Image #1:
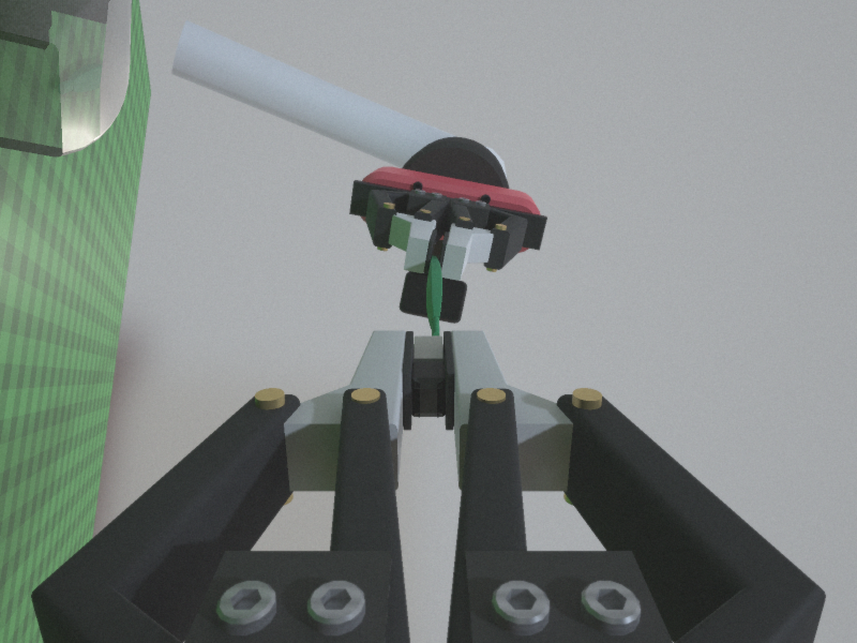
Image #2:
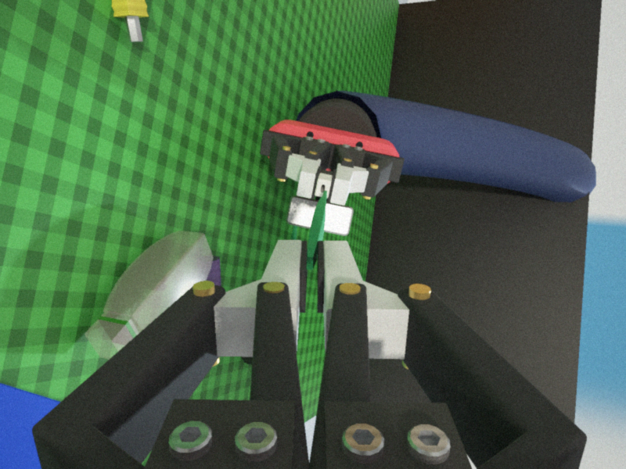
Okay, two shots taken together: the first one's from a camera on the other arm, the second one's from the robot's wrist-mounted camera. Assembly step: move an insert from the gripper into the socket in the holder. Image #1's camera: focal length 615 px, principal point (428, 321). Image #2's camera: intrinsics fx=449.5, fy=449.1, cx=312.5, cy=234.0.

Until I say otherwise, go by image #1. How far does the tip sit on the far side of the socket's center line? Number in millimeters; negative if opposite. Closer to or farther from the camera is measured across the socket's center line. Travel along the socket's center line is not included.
-0.1
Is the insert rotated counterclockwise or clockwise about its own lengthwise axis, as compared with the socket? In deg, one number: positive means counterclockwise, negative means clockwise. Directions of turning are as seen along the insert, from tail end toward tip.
10
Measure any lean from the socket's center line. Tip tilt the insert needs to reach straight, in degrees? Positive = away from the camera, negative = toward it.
+2°
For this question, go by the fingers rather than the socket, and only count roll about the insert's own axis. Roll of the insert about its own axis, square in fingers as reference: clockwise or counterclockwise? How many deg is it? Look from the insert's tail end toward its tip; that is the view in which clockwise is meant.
0 degrees
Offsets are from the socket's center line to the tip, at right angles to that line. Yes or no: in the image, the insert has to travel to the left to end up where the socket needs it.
Yes
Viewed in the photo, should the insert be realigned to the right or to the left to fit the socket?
Left
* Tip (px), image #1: (435, 338)
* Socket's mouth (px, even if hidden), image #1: (428, 352)
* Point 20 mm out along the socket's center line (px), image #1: (428, 322)
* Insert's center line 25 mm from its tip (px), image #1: (434, 308)
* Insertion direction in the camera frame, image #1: [0.00, 0.34, -0.94]
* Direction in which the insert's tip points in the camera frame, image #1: [0.00, 0.31, -0.95]
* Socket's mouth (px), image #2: (322, 188)
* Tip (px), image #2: (325, 193)
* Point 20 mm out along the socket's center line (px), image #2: (319, 199)
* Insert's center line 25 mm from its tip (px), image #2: (322, 207)
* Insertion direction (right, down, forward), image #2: [0.08, -0.33, 0.94]
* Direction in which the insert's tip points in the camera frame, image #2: [0.08, -0.30, 0.95]
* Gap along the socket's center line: 8.2 mm
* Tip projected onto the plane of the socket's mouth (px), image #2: (326, 189)
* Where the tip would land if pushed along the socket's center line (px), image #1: (436, 352)
